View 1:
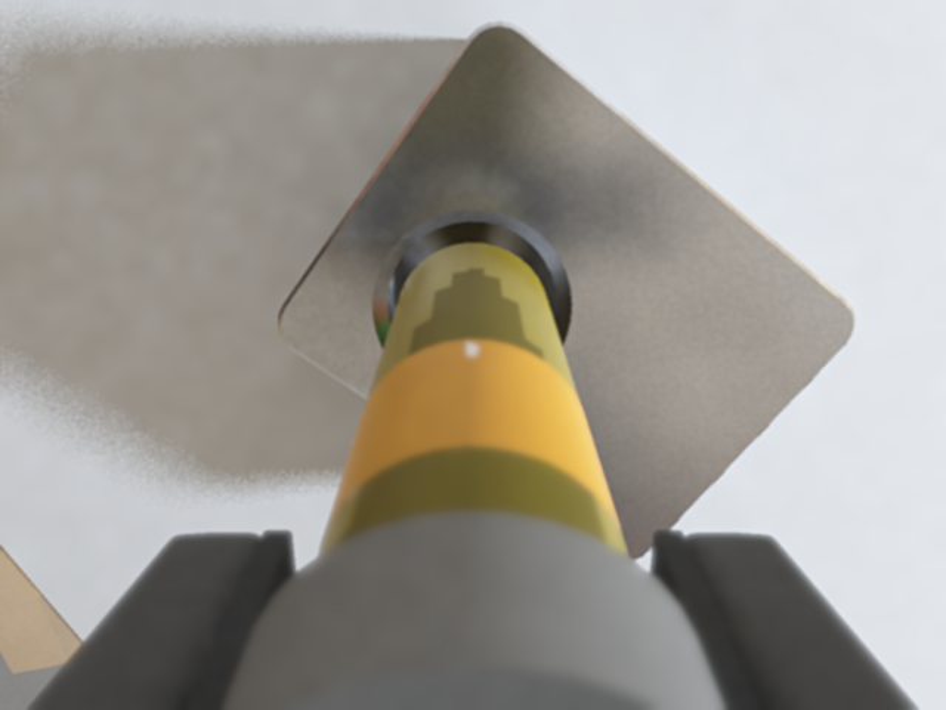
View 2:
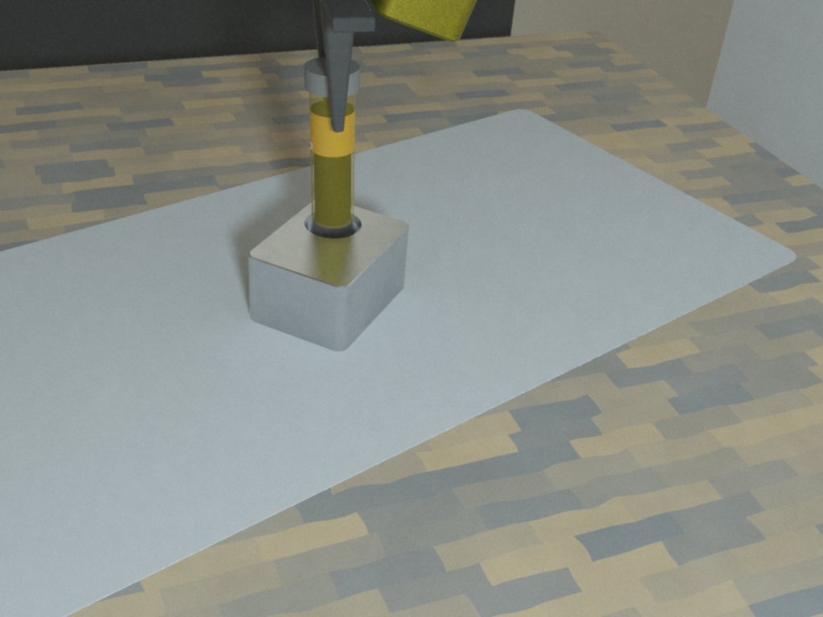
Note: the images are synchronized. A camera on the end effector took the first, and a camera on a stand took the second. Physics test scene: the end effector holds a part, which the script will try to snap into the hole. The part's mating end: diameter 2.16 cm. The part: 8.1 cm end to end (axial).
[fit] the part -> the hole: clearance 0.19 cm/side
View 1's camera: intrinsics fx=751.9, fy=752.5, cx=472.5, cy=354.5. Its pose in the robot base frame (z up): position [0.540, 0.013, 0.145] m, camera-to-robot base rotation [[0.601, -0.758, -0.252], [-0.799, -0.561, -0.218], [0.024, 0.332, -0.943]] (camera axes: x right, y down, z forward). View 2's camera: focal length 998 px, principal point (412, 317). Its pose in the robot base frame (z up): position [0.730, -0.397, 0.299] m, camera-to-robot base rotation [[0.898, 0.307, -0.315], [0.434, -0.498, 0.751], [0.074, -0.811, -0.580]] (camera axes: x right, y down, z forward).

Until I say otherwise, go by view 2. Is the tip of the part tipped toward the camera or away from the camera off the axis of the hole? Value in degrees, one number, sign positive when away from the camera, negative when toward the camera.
-1

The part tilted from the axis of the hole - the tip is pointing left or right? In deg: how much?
right, 2°

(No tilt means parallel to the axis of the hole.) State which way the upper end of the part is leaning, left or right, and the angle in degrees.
Left, 2 degrees
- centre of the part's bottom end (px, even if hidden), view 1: (473, 315)
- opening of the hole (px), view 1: (472, 310)
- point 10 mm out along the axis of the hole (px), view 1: (474, 330)
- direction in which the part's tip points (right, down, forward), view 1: [0.00, -0.36, 0.93]
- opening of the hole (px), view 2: (333, 223)
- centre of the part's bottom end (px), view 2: (332, 219)
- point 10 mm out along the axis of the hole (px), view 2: (333, 206)
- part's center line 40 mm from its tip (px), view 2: (332, 147)
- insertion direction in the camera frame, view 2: [-0.07, 0.81, 0.58]
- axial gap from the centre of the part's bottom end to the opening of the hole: 2.3 mm
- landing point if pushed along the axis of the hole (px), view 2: (332, 223)
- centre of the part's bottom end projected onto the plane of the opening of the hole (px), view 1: (472, 310)
